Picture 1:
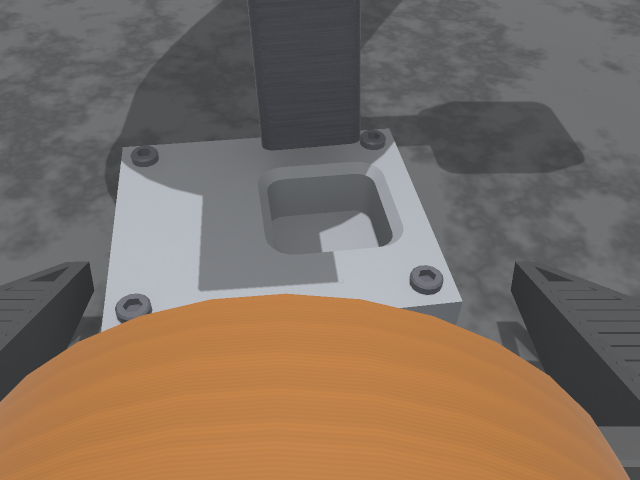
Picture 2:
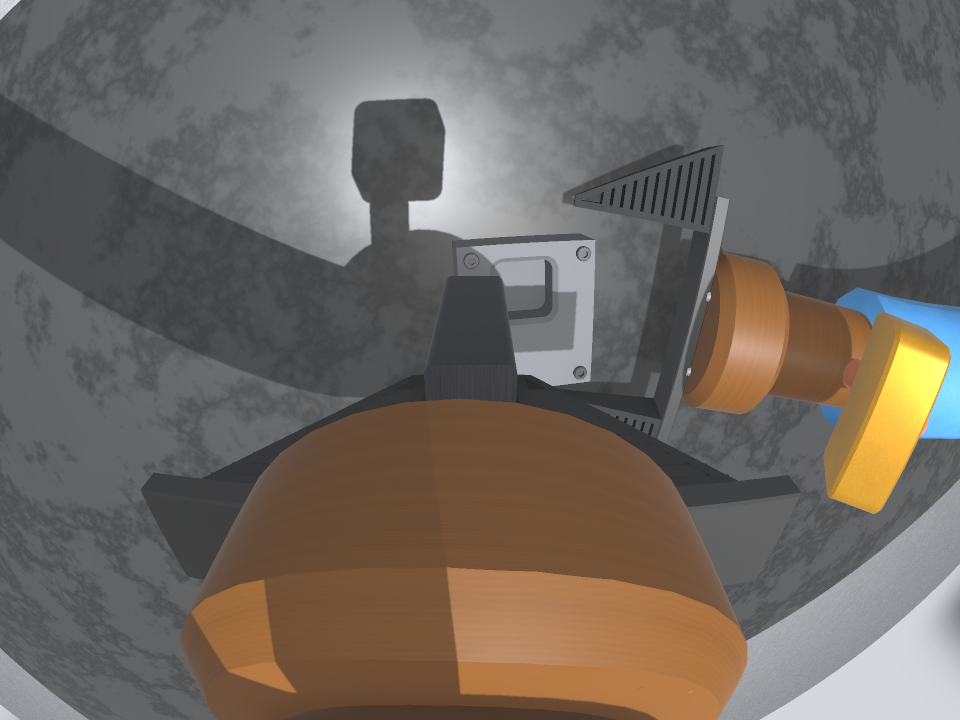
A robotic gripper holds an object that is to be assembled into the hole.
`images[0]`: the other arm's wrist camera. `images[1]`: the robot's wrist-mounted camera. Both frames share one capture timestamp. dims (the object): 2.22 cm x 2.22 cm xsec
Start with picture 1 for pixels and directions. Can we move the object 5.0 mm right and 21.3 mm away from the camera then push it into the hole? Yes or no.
No. That move goes the wrong way. Swing the object's back end 4° right and 8° toward the camera, pivoting on its tip. Roll it 3° counterclockwise, as seen from its back end. Shift the object 5.0 mm right and 21.3 mm toward the camera. Then guide it straight in.
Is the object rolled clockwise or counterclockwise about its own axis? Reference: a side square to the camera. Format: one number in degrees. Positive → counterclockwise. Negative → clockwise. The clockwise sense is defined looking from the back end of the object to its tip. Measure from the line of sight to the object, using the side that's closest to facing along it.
4
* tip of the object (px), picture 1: (307, 125)
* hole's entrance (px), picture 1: (327, 204)
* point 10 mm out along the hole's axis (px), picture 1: (329, 167)
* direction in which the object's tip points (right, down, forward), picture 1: [0.04, 0.81, 0.58]
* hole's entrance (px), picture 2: (524, 291)
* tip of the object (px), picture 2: (474, 303)
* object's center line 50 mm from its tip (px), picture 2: (472, 358)
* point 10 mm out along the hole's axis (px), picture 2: (531, 298)
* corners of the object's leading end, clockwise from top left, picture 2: (445, 275), (503, 275), (502, 329), (446, 329)
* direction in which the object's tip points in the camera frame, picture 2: [0.00, -0.44, 0.90]
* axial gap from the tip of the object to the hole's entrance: 5.8 mm
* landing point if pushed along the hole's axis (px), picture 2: (472, 299)
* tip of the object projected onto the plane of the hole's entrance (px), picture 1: (307, 146)
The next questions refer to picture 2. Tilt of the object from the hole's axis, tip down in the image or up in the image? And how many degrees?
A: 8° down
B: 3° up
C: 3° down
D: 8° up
B
